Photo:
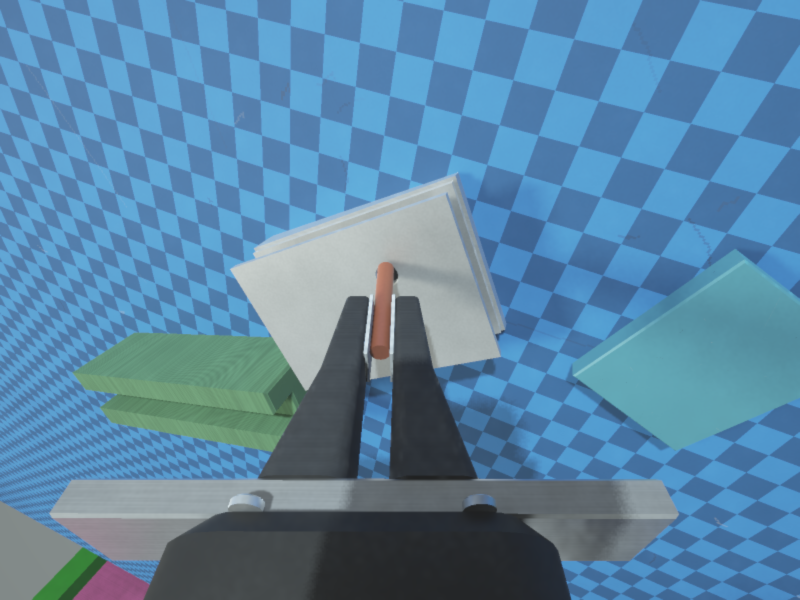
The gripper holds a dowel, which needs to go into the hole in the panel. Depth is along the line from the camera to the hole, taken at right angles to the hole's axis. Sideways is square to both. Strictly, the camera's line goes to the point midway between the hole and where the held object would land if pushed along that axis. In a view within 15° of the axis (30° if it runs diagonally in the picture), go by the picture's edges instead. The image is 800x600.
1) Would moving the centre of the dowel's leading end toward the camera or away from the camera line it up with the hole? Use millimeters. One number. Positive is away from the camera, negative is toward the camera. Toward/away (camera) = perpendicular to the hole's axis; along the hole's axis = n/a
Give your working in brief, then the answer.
Tip at (385, 268), hole at (387, 275)
Gap along the axis ≈ 0.9 mm
Pushed straight in, it lands at (386, 267)
Its miss has a component of 6.5 px toward the camera
Scale that way ≈ 2.7 px/mm
Offset = 6.5 / 2.7 = 2.4 mm
=> +2.4
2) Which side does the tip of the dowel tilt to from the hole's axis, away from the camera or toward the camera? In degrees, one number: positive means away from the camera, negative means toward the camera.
-2
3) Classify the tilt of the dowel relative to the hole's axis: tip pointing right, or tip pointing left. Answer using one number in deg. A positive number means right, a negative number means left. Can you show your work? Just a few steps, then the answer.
Tip at (385, 268)
30 mm back along its center line: (381, 334)
If it were straight, that would be at (354, 317)
The difference has a component of 31.7 px right
At about 3.91 px/mm, that's 31.7 / 3.91 = 8.1 mm
Its rear end leans asin(8.1 / 30) = 16° that way, so its tip points left
=> -16
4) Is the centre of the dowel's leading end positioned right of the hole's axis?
no
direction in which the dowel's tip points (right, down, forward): [0.00, -0.64, 0.77]
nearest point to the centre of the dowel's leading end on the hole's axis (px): (386, 276)
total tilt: 16°
